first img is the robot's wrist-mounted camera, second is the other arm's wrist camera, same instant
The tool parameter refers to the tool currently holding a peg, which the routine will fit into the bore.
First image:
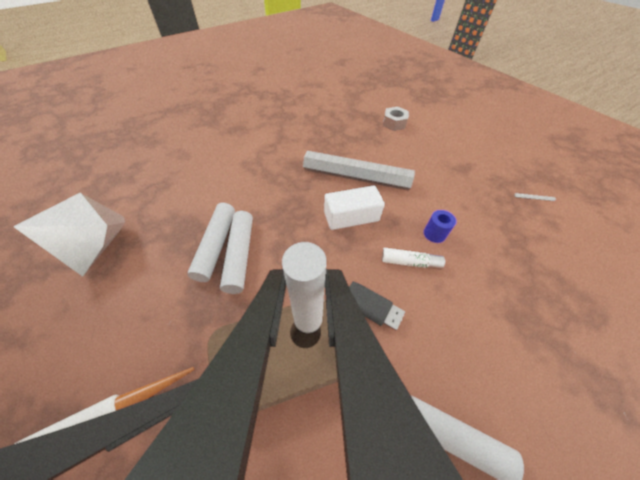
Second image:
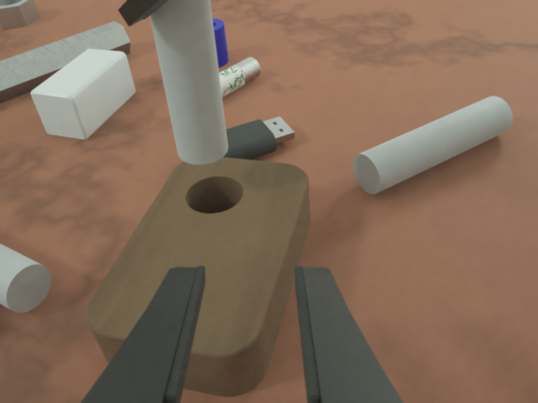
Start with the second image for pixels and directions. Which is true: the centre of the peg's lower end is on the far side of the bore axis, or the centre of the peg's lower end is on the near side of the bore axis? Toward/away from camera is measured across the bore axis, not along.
far side

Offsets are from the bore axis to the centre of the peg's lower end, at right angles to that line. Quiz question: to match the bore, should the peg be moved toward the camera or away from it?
Toward it

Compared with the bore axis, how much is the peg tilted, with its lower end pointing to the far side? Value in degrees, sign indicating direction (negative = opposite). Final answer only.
+1.3

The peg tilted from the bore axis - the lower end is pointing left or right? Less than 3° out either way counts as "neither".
neither
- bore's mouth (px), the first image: [305, 331]
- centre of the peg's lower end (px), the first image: [308, 318]
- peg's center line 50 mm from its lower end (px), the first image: [305, 279]
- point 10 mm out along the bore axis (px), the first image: [305, 326]
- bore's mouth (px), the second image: [214, 194]
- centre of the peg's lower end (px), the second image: [202, 149]
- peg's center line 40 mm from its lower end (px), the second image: [182, 21]
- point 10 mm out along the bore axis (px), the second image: [209, 169]
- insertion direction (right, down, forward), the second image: [0.08, 0.76, 0.65]
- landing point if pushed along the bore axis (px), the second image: [210, 188]
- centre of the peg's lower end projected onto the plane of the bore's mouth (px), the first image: [308, 326]
